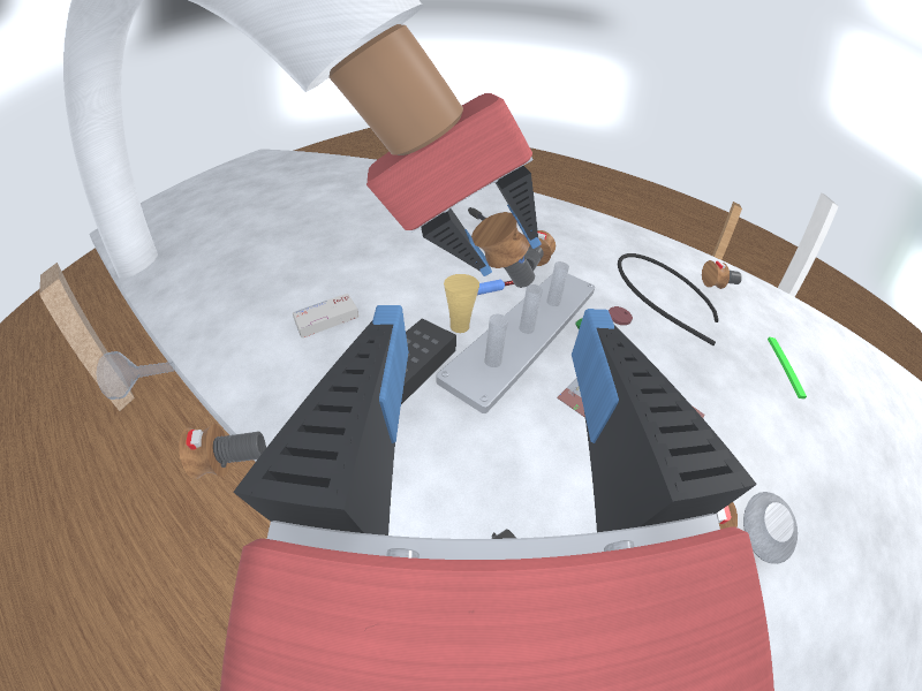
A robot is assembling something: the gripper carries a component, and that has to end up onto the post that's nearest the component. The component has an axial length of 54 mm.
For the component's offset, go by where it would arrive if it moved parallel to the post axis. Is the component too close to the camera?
No.
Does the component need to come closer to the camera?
Yes.
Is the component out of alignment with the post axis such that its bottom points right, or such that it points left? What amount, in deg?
29 degrees right
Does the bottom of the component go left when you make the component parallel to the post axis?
yes
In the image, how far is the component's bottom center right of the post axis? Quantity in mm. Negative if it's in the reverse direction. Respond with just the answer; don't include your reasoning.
-9
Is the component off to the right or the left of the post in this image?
The left
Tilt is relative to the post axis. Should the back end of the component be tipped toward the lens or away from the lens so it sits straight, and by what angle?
Away from the lens, 17°
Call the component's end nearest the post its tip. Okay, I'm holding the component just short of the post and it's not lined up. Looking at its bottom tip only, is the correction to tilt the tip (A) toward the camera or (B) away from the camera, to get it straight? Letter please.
A
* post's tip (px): [534, 289]
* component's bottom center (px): [524, 279]
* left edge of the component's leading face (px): [514, 280]
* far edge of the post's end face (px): [535, 284]
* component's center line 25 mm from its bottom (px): [511, 257]
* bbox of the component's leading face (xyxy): [514, 270, 535, 287]
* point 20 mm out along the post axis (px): [538, 267]
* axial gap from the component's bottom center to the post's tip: 5 mm
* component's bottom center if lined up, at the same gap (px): [535, 283]
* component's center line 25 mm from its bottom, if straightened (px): [529, 251]
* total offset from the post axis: 10 mm
